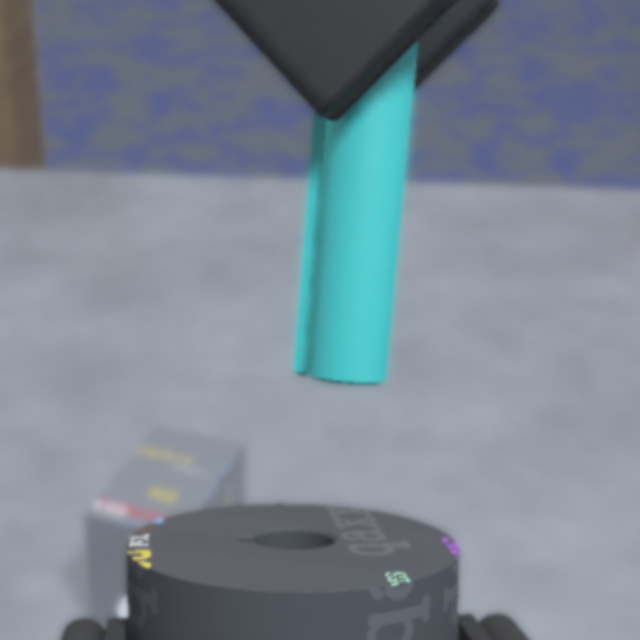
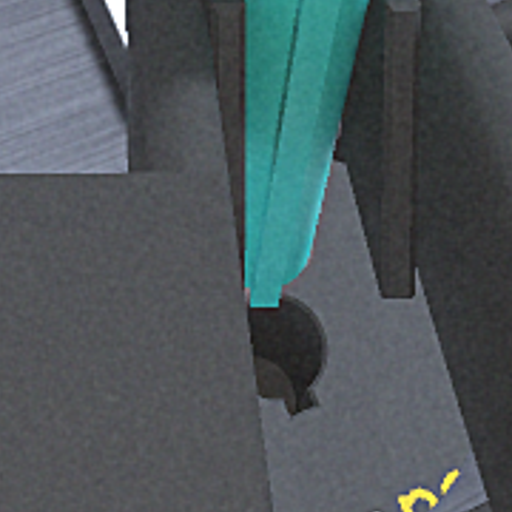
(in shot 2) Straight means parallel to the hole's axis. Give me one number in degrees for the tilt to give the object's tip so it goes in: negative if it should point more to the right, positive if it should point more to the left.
+2°
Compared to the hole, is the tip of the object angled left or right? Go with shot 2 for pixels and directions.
Right.
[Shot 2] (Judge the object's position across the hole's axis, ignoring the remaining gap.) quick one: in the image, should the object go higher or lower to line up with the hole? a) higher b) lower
b
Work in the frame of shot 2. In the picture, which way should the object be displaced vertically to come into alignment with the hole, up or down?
Down
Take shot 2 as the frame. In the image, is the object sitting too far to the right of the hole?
No
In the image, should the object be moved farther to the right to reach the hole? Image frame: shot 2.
Yes
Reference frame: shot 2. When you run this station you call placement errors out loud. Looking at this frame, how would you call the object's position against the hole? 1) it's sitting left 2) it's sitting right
1
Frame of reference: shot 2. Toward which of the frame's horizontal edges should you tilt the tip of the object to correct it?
Toward the top edge
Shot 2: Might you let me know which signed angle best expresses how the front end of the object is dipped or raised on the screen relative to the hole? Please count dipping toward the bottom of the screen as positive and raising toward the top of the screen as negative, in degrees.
+4°
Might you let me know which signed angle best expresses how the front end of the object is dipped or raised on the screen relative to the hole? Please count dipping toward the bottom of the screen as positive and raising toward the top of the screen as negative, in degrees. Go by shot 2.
+4°
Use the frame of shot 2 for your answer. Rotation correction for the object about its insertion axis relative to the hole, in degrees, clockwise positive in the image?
-22
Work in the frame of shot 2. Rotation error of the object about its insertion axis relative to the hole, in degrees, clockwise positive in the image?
+22
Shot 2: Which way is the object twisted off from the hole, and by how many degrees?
Clockwise, 22°
